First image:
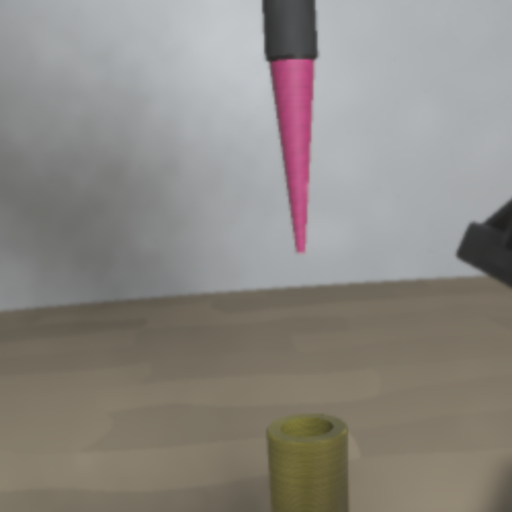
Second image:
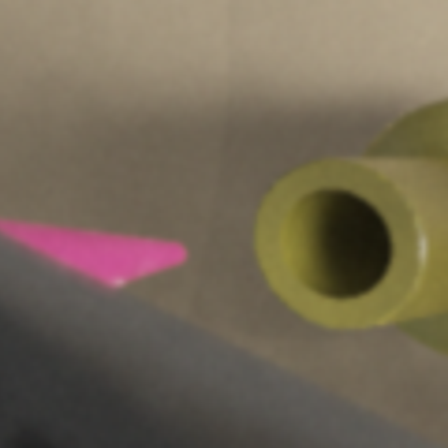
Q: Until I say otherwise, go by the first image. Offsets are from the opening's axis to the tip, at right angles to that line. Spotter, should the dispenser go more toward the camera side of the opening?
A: Yes
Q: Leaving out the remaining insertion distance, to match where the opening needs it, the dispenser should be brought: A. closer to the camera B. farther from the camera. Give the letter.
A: A
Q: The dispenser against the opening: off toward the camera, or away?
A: away
